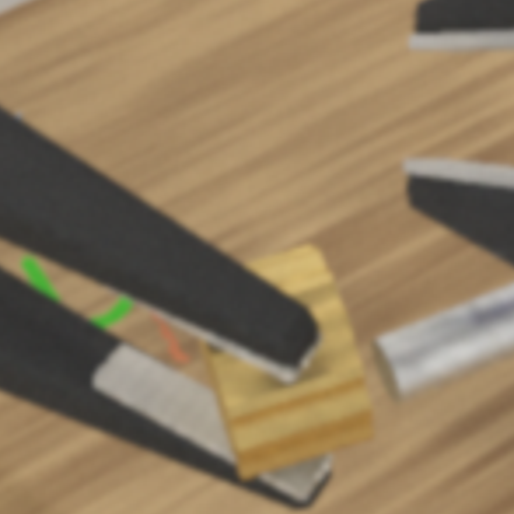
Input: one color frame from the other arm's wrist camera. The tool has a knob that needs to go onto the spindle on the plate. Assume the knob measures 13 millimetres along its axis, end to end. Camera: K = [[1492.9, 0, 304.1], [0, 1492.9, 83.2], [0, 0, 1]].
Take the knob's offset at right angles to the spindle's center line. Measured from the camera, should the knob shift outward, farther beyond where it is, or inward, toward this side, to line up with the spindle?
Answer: Inward
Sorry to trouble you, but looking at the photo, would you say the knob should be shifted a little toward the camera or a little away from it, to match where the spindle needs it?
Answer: toward
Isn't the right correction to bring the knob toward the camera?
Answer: Yes
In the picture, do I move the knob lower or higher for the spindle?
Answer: Move it lower in the picture.
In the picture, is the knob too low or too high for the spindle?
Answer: It's too high in the picture.
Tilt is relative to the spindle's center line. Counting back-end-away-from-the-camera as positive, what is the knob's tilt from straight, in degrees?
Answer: 5 degrees
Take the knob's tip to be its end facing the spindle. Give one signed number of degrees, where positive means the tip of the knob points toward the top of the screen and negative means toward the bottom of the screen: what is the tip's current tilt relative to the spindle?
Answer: -4
